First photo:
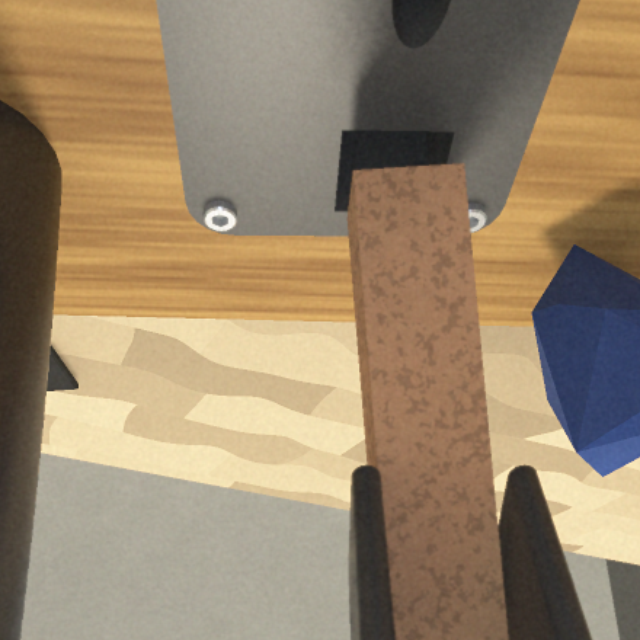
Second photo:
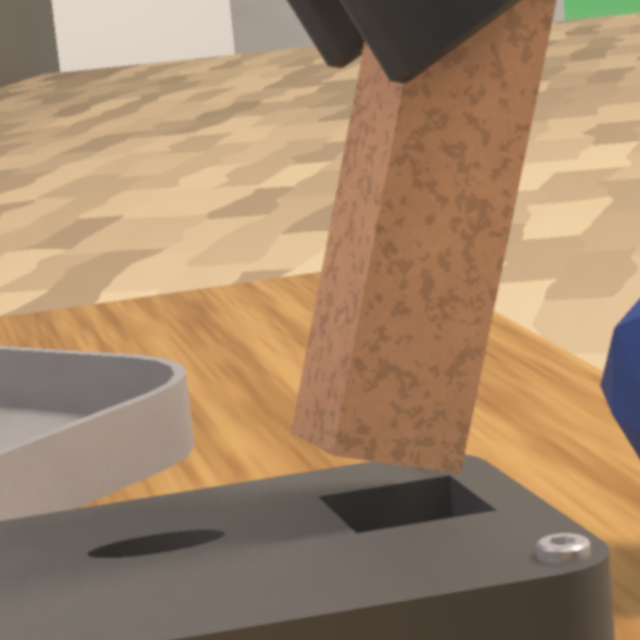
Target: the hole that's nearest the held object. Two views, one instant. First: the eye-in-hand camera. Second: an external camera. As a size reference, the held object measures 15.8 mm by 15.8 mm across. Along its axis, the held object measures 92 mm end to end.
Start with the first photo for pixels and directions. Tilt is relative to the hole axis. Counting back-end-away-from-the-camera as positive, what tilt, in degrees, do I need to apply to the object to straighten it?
-17.6 degrees
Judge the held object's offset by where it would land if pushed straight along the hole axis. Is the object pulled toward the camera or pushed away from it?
pulled
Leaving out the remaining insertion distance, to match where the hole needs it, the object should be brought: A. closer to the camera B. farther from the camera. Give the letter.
B
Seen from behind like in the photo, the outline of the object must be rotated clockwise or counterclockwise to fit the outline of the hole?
clockwise
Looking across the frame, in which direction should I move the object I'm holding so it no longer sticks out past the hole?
To the left.
